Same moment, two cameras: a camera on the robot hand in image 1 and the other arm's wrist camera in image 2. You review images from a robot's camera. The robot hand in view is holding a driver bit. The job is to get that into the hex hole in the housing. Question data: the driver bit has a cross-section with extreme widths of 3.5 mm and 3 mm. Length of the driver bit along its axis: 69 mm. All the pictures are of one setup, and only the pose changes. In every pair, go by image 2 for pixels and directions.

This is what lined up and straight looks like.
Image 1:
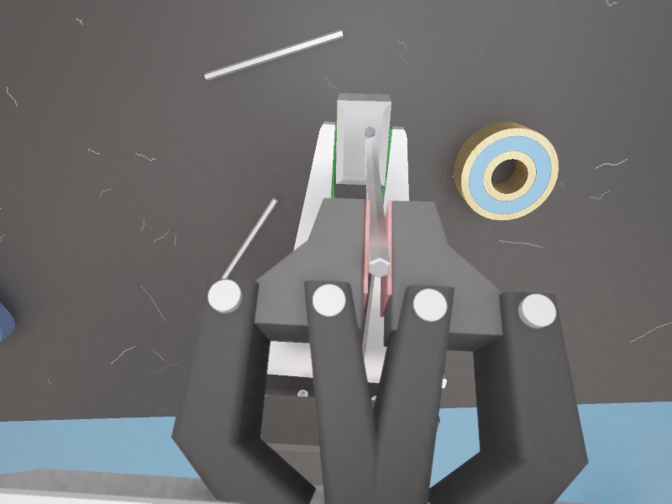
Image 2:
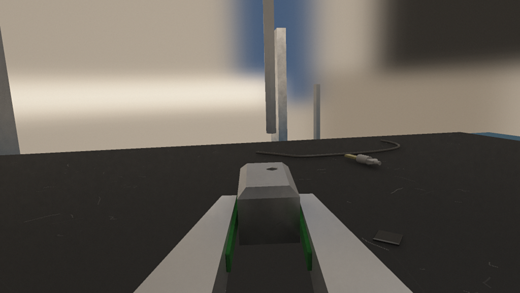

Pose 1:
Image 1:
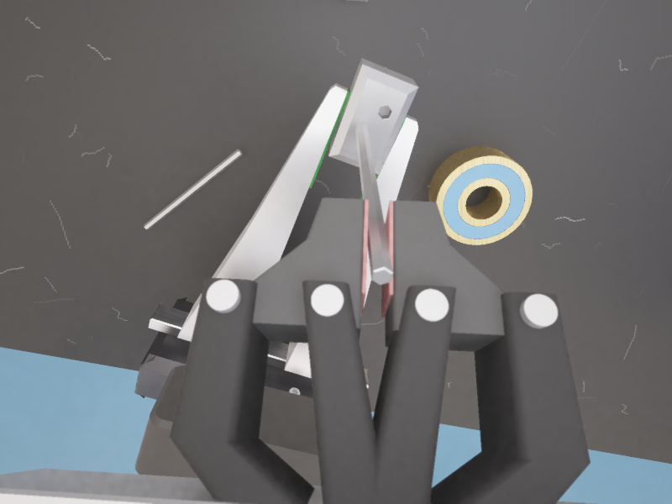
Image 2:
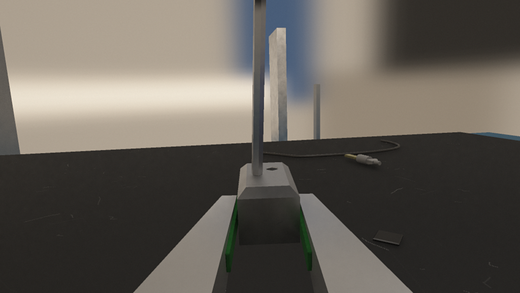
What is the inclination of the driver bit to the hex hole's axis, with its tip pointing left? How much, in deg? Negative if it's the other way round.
3
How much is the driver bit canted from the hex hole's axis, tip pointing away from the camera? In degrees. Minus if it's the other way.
2
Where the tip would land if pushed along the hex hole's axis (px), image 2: (257, 175)
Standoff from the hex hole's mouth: 0.2 mm

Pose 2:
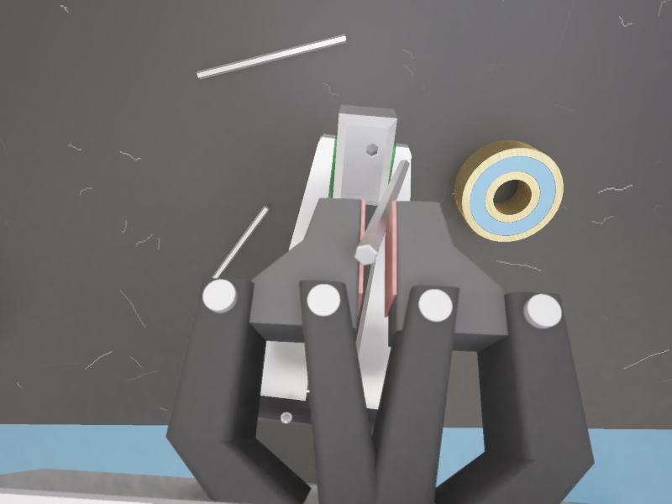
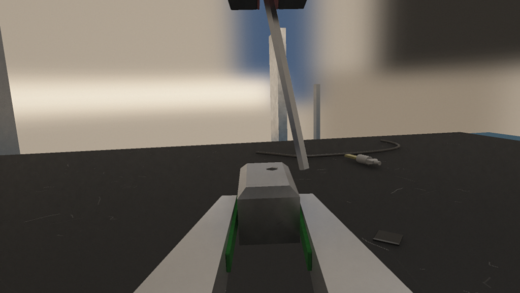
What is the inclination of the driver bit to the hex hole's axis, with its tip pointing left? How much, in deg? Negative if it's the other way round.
-11
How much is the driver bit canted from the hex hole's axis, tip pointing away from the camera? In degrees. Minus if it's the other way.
-5
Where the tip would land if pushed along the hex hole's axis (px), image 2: (304, 170)
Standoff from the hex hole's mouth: 0.5 mm
